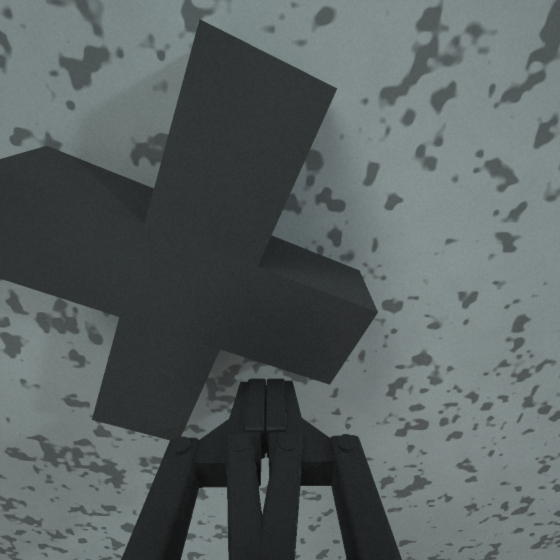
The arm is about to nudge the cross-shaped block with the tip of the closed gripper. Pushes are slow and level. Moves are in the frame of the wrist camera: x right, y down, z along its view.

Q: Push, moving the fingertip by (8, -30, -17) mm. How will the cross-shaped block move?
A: It slides, and turns counterclockwise by about 20° (seen from above).

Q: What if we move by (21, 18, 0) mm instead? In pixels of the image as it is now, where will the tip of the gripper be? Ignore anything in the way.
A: (332, 447)

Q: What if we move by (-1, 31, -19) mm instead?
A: (261, 528)

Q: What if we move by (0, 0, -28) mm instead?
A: (262, 427)

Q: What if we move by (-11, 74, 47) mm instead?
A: (245, 523)

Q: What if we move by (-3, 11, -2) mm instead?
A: (258, 427)
